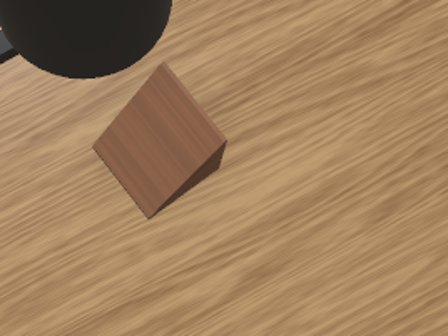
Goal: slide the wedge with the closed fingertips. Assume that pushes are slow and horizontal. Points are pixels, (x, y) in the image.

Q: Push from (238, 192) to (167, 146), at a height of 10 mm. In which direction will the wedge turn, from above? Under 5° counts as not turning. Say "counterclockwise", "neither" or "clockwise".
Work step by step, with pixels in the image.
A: In the image, it goes mostly left.
The center of mass is at (166, 141).
The push's line passes through the center of mass.
Pushing left, through the center of mass, slides it with almost no turn.
Answer: neither
